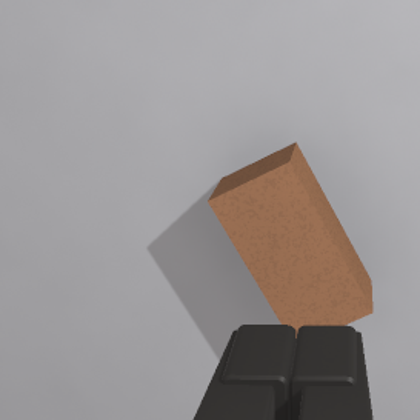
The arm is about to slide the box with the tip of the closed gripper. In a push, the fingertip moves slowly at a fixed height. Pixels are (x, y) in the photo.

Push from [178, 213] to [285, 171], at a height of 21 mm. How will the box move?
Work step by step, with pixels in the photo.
In the photo, it goes mostly right.
The center of mass is at [295, 243]. Projected to the push's height, it's at [294, 248].
The push's line passes above the center of mass.
Pushing right, above the center of mass, turns it clockwise.
Answer: It slides, and turns clockwise by about 45° (seen from above).
